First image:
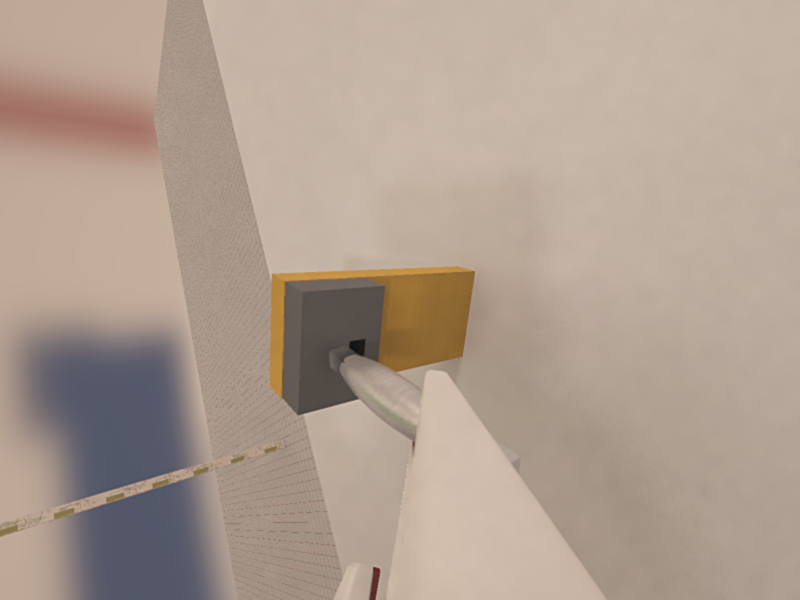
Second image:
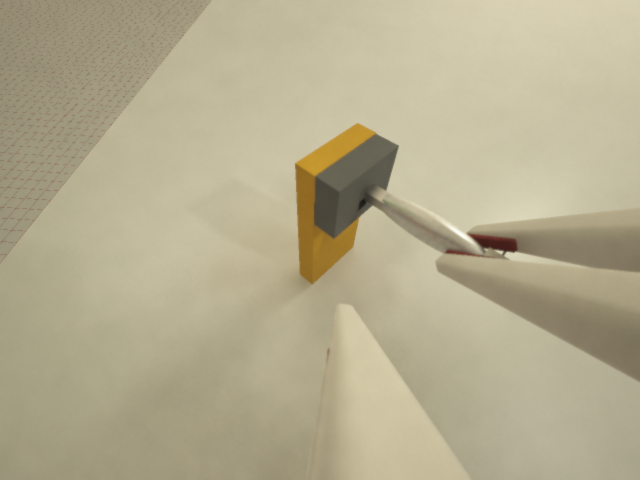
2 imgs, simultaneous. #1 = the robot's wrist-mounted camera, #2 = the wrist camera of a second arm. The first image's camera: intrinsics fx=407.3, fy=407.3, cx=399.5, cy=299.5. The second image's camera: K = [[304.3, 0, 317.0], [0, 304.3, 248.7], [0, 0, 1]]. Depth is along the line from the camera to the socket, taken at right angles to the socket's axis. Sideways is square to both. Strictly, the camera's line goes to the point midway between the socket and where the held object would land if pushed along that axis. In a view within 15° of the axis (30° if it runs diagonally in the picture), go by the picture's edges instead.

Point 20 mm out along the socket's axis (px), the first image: (397, 375)
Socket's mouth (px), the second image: (362, 203)
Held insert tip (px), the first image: (337, 355)
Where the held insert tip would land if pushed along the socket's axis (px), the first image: (334, 353)
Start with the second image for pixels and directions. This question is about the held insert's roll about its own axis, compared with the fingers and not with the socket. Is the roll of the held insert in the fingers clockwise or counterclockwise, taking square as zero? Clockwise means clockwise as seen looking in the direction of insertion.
Counterclockwise
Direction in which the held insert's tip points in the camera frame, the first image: [-0.60, -0.26, 0.76]
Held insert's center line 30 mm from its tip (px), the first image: (400, 403)
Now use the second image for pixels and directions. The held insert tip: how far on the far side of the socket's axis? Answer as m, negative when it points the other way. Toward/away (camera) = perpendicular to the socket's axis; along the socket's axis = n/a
-0.006
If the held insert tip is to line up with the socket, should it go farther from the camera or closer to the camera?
Farther
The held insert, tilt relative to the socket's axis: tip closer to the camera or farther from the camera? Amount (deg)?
0 degrees
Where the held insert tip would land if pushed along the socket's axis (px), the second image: (365, 189)
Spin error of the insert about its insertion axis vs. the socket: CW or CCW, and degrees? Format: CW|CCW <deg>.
CCW 9
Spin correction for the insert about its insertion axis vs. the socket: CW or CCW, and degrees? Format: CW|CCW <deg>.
CW 9
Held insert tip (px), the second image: (368, 191)
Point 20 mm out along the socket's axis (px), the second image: (403, 229)
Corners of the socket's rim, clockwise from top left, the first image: (349, 341), (365, 338), (364, 355), (348, 358)
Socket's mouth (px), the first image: (357, 348)
